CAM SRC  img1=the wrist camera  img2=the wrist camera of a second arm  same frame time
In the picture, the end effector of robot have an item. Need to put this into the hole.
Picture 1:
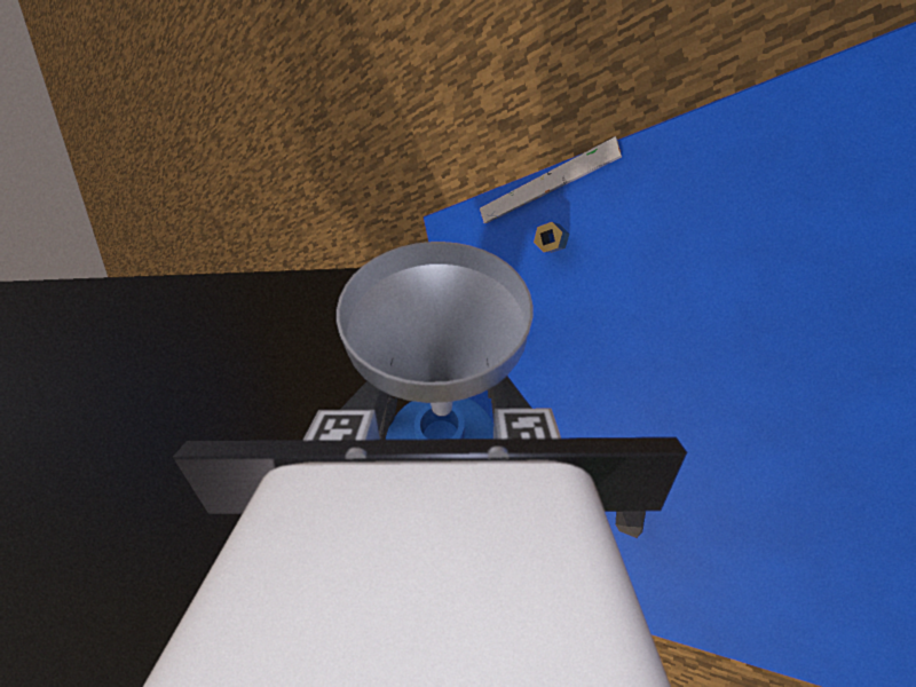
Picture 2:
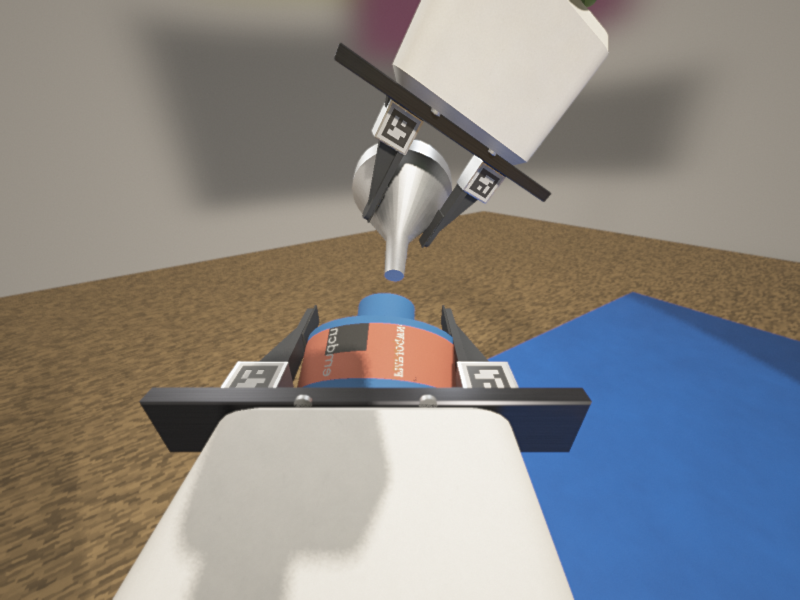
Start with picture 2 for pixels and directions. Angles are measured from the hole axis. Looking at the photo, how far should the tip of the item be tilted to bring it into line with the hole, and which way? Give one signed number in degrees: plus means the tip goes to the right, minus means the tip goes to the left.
2°
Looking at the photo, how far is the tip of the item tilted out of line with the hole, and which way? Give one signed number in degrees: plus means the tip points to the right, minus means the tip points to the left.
-2°
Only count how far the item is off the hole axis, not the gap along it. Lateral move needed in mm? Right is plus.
-2.5 mm
